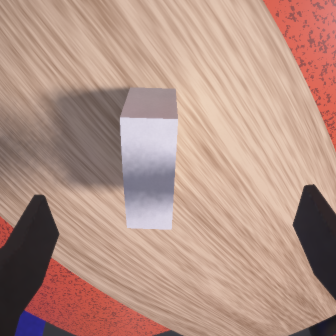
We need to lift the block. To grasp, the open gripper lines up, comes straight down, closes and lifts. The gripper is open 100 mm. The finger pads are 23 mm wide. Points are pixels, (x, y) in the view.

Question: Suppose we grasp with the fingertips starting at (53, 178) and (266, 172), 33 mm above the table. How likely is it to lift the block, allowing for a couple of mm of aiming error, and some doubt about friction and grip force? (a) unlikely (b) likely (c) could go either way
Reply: c
